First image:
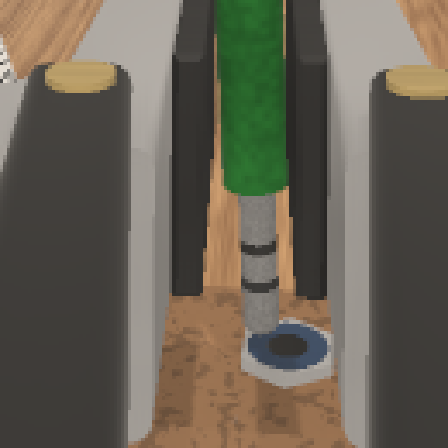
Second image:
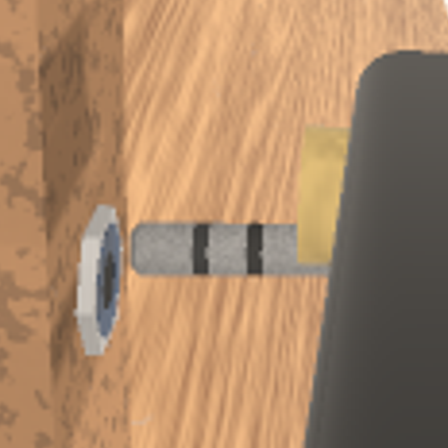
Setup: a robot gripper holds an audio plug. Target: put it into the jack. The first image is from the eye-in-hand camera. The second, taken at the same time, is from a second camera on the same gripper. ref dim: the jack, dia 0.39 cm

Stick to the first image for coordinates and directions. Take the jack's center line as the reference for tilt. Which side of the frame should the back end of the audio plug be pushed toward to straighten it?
Right
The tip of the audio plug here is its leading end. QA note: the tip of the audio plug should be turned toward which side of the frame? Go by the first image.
Left
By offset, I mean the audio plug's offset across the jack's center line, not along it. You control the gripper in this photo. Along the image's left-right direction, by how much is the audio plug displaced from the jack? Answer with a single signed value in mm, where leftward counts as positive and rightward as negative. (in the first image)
+2.5 mm
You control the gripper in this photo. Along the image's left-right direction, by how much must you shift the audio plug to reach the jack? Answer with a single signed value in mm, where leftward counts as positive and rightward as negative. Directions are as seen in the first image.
-2.5 mm
